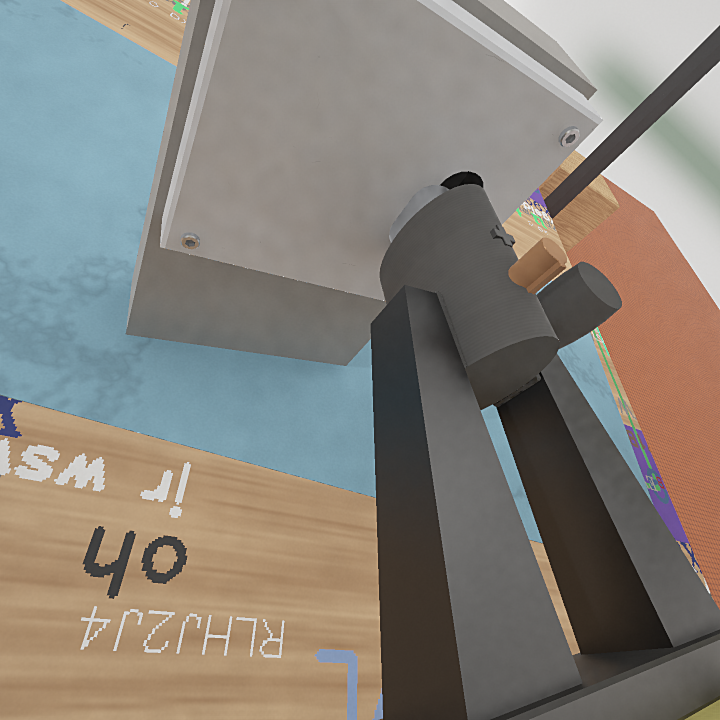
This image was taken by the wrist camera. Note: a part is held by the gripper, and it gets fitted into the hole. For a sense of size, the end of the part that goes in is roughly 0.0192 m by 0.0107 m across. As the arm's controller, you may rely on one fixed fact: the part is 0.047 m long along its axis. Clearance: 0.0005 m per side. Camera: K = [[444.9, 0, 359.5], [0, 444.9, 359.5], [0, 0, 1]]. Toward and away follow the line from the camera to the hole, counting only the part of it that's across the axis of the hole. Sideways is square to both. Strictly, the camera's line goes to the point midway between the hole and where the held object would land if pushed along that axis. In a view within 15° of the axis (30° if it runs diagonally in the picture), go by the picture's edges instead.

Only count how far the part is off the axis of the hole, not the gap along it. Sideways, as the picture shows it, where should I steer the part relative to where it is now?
Further right

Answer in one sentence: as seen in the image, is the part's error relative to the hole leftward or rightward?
Its error is leftward.
